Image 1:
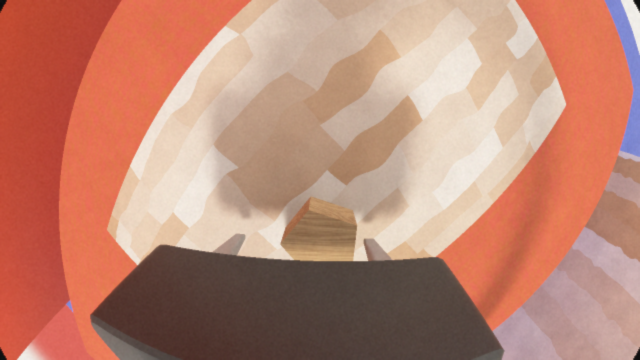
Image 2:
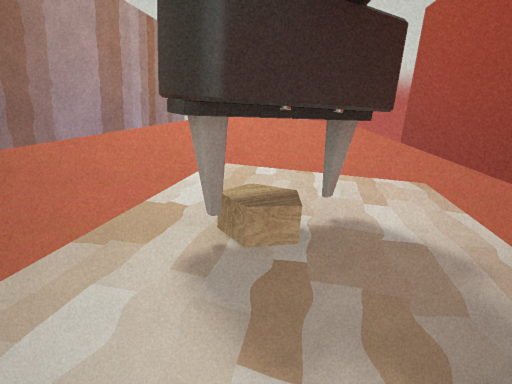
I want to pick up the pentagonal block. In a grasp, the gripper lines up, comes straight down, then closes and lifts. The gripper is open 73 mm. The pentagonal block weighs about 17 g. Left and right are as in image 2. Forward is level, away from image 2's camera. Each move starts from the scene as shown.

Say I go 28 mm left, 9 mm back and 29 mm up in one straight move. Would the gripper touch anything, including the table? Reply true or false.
false

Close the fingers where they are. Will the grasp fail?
No.

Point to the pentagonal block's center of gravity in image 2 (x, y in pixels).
(261, 212)
